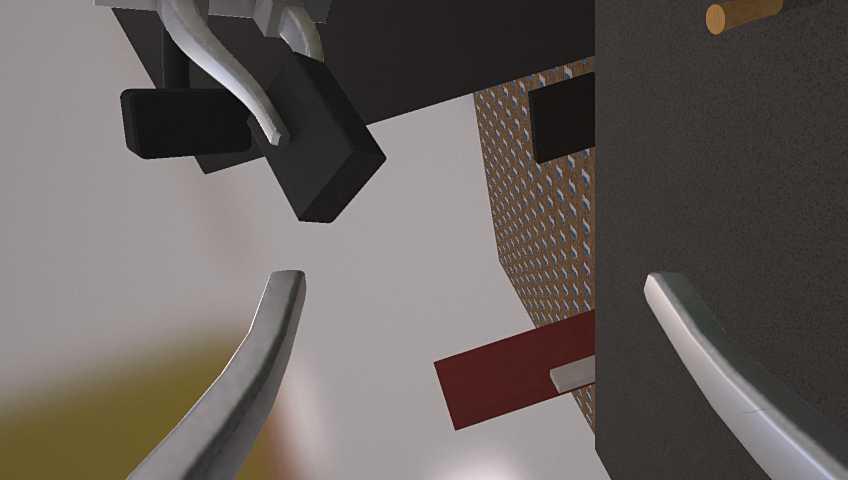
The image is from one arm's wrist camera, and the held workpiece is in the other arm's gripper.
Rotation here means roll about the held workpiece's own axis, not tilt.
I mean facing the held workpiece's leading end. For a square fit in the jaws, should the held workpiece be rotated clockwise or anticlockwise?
Anticlockwise
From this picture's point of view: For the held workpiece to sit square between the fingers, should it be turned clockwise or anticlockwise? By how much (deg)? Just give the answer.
Anticlockwise, 19.3 degrees
